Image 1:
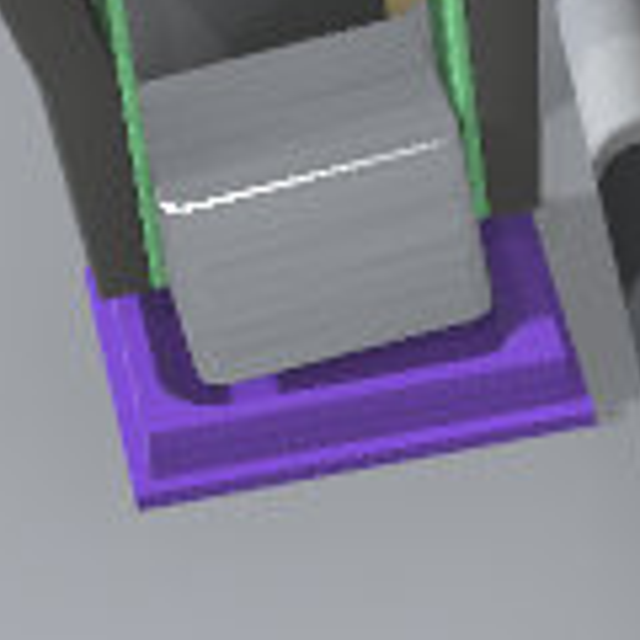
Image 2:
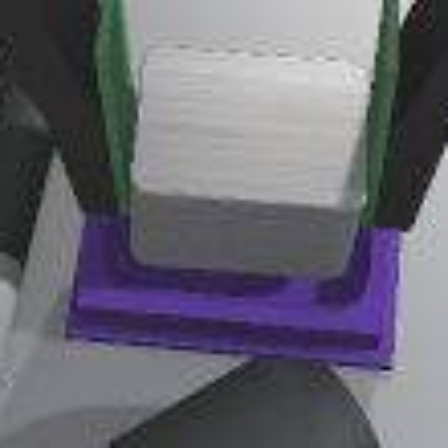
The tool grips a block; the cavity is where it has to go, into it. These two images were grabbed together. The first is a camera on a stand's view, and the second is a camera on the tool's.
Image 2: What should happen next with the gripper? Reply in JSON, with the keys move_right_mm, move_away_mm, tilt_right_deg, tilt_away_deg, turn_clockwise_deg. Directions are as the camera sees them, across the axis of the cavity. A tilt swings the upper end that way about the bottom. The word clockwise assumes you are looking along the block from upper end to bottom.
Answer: {"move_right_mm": -0.1, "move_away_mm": -0.7, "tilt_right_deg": -3, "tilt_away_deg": 0, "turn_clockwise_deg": 3}

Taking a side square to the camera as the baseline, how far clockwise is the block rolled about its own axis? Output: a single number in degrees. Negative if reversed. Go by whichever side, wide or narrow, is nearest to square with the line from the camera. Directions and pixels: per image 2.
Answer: -3

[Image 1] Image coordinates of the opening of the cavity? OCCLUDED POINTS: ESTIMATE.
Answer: (328, 293)

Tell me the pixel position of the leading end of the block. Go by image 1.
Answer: (328, 289)

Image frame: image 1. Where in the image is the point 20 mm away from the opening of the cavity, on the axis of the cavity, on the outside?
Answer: (305, 127)

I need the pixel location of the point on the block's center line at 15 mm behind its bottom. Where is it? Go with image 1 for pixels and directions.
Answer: (302, 167)

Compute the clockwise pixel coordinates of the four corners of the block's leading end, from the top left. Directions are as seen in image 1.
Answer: (162, 263), (449, 188), (498, 315), (203, 393)

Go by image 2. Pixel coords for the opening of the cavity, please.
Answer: (242, 209)

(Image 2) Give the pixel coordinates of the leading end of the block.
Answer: (242, 201)

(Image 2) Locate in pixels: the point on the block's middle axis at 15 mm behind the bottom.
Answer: (249, 150)

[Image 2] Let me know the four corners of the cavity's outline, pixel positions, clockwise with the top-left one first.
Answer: (137, 122), (364, 143), (352, 302), (113, 279)

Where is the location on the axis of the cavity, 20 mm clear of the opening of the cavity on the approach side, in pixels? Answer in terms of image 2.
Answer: (241, 139)

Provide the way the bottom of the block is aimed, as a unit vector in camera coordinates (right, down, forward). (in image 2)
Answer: [-0.06, 0.46, 0.88]

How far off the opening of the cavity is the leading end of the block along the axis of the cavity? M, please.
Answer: 0.0010 m

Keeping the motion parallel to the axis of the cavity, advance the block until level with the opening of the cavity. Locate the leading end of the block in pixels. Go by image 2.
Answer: (242, 205)

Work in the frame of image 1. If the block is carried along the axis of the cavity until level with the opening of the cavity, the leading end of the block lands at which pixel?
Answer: (329, 297)
